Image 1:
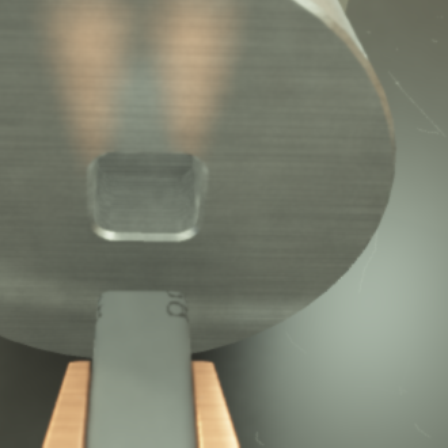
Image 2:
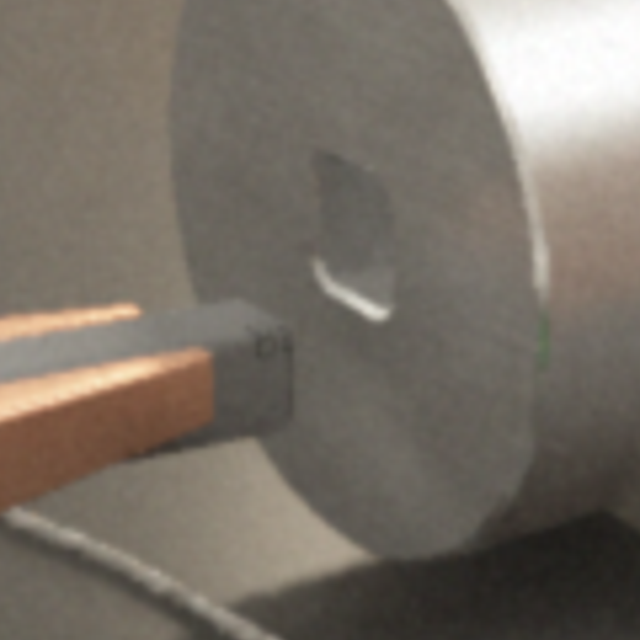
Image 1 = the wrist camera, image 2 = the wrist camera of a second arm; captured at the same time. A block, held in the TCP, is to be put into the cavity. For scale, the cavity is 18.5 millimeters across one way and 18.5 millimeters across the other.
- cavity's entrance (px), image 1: (146, 198)
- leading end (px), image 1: (142, 318)
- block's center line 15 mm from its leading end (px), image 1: (141, 395)
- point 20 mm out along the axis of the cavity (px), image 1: (147, 290)
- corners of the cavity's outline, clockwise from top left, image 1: (91, 155), (205, 157), (196, 237), (93, 236)
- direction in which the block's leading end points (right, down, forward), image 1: [0.01, -0.54, 0.84]
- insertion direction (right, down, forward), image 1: [0.00, -0.59, 0.81]
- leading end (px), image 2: (267, 363)
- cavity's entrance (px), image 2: (350, 232)
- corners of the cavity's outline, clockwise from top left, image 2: (312, 146), (389, 185), (389, 320), (313, 276)
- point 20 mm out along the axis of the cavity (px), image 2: (217, 262)
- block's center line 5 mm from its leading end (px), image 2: (233, 369)
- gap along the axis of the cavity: 12.8 mm
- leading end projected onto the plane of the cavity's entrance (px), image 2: (349, 342)
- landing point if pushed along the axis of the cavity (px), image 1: (142, 262)

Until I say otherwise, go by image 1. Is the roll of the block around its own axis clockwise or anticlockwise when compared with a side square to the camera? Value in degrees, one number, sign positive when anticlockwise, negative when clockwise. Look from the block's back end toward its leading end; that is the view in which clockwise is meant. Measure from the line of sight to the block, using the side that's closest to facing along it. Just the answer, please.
0

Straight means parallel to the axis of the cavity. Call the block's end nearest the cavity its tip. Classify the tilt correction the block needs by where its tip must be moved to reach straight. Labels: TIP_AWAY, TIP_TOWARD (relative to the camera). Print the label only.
TIP_TOWARD

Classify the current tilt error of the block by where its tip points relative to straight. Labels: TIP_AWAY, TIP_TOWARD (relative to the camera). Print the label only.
TIP_AWAY

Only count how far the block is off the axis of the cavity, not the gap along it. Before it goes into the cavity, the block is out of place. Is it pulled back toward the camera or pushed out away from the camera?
Pushed out

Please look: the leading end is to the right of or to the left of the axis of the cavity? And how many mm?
left, 0.8 mm

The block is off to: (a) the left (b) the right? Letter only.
a

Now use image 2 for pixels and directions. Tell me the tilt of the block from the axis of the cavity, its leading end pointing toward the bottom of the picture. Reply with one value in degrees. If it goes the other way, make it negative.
3

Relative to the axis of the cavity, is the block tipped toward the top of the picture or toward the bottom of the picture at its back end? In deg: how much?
up, 3 degrees
